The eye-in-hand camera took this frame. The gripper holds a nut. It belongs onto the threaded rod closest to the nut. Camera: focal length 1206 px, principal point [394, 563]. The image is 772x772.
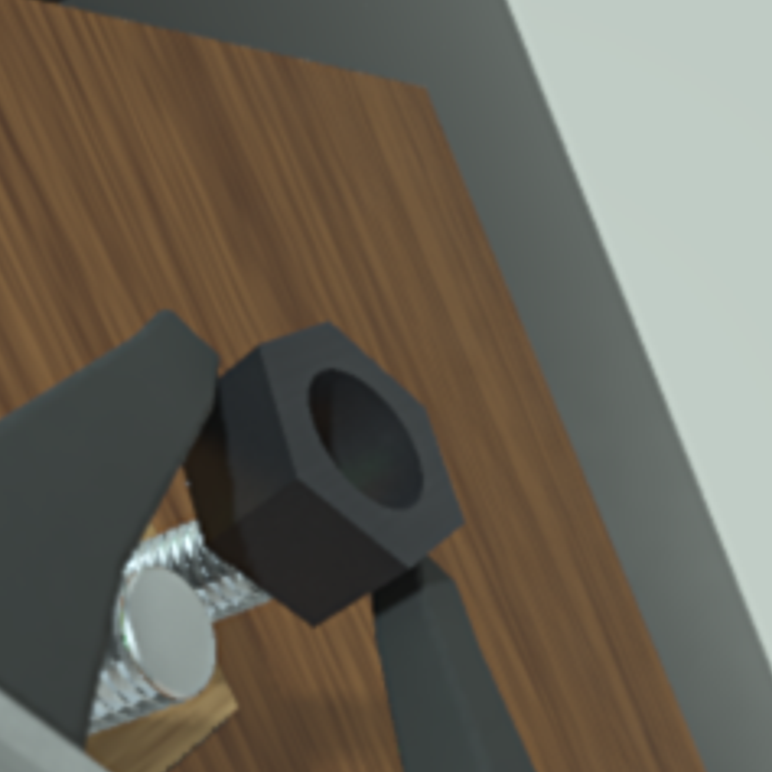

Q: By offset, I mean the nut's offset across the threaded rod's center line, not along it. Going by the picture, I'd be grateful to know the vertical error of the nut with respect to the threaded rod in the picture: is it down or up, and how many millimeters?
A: Up, 10.9 mm

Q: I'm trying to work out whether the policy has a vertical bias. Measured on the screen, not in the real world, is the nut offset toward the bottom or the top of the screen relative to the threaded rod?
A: Top

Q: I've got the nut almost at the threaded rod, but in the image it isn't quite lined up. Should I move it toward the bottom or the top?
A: bottom

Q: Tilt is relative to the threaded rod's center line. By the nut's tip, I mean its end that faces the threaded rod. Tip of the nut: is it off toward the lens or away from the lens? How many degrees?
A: Away from the lens, 6°

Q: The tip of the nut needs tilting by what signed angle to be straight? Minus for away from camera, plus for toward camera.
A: +6°

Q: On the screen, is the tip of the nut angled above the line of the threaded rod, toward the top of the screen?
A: No

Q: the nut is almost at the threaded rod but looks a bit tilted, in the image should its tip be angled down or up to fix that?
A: its tip should be angled up.

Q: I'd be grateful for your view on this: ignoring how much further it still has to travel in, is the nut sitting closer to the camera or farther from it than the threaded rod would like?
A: farther

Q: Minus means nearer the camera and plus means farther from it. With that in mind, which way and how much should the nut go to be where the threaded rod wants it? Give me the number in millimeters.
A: -3.2 mm
